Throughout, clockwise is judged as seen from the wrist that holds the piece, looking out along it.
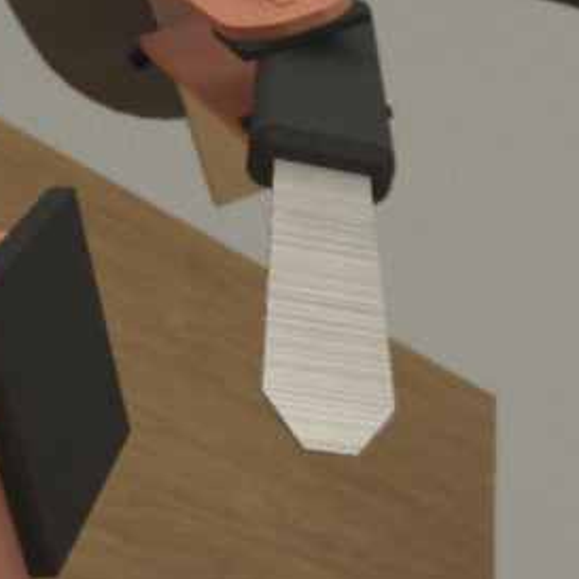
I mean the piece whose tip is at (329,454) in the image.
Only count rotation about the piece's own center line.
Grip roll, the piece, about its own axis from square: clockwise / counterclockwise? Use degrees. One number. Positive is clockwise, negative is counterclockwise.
-25
